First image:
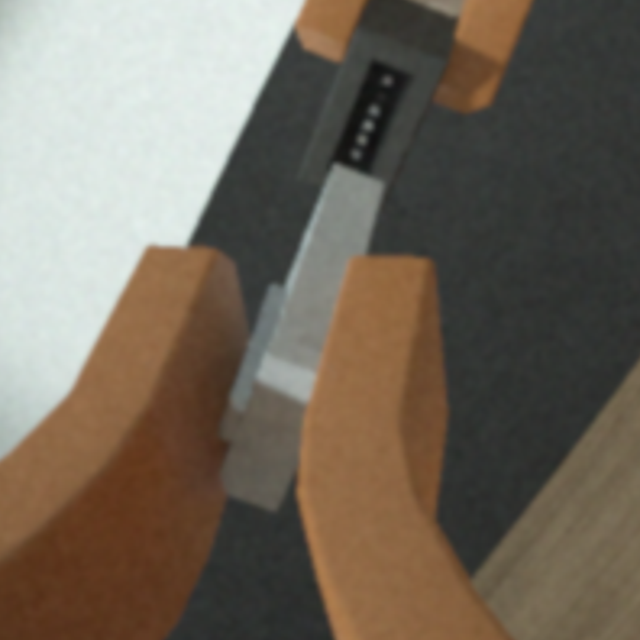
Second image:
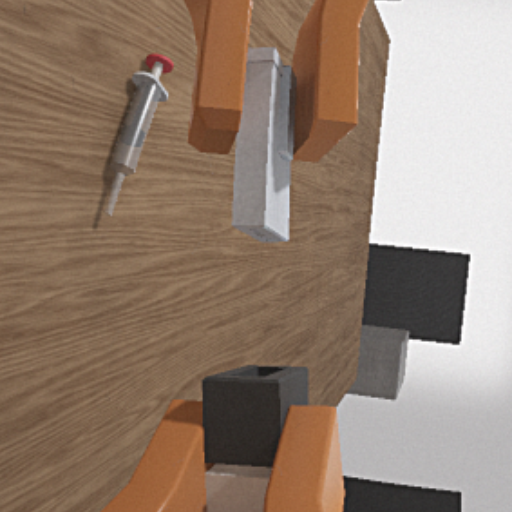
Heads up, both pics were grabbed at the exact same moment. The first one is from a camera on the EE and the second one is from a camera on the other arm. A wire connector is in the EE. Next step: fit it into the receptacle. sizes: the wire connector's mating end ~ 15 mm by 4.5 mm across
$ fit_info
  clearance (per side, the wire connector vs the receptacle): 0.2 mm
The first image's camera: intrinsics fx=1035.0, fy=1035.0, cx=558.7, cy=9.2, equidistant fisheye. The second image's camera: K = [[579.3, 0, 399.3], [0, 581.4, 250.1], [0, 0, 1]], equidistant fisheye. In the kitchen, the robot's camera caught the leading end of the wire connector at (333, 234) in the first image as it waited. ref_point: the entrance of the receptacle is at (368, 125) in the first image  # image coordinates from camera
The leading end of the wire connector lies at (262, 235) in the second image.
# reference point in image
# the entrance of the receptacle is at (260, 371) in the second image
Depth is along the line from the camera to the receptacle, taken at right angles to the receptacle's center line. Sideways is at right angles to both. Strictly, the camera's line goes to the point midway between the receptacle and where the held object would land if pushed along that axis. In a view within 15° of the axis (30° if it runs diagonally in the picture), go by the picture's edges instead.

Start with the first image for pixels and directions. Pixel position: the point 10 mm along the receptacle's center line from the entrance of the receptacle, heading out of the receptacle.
(351, 177)
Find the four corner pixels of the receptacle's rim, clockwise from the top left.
(372, 57), (415, 75), (366, 187), (325, 171)
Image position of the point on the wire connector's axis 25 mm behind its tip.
(271, 439)
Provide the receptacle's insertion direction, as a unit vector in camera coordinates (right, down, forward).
[0.01, -0.41, 0.91]
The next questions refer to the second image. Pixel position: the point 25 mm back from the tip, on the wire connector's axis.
(270, 71)
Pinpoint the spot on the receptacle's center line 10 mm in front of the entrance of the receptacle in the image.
(260, 299)
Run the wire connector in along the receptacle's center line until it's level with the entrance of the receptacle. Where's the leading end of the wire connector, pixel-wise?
(261, 371)
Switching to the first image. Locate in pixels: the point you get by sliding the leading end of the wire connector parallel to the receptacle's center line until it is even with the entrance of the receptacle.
(368, 126)
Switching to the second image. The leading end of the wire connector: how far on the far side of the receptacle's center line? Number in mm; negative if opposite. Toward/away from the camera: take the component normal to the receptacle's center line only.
0.1
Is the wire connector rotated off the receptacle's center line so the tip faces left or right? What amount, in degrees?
0°
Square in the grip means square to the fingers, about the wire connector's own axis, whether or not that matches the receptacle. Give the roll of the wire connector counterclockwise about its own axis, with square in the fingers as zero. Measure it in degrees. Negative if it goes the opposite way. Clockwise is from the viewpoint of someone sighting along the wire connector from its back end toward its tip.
-24
